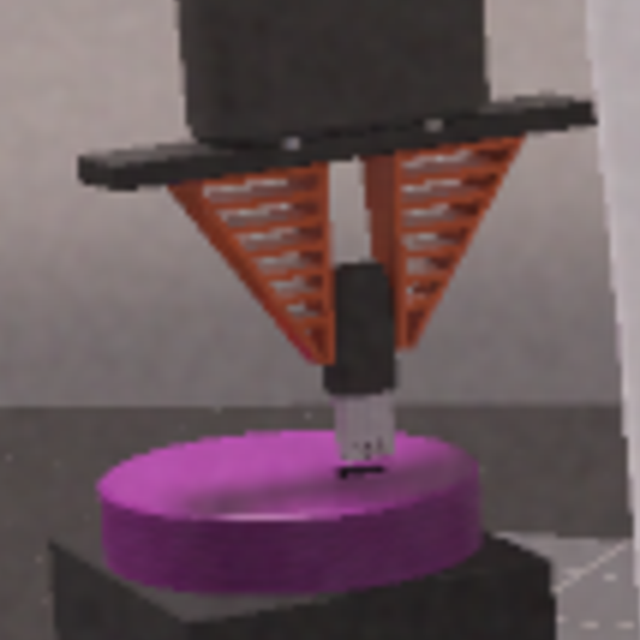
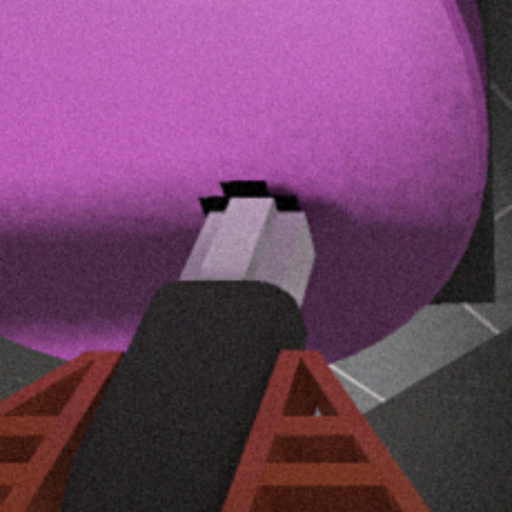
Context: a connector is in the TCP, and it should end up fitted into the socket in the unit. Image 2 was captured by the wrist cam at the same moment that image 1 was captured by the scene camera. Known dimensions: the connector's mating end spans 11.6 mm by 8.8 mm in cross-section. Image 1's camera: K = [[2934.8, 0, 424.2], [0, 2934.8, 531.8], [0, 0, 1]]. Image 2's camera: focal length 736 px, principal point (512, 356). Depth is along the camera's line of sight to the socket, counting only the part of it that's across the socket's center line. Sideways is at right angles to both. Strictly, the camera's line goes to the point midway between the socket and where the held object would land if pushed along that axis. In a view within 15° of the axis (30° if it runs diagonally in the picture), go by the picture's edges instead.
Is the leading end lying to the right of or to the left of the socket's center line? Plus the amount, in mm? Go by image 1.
2 mm right
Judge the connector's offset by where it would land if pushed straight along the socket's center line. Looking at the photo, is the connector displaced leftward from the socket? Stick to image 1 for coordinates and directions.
No
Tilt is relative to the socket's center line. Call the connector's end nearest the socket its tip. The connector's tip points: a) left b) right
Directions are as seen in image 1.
b
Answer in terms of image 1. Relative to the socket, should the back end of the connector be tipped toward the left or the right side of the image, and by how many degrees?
Toward the right side, 1.8 degrees
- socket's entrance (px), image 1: (360, 470)
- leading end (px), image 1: (366, 456)
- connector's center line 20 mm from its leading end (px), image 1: (360, 369)
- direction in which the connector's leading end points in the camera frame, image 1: [0.07, 0.96, 0.26]
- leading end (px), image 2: (264, 233)
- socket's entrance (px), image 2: (254, 219)
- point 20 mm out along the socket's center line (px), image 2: (218, 329)
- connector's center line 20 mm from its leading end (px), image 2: (221, 349)
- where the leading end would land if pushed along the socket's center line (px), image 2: (268, 218)
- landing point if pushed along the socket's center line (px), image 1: (367, 469)
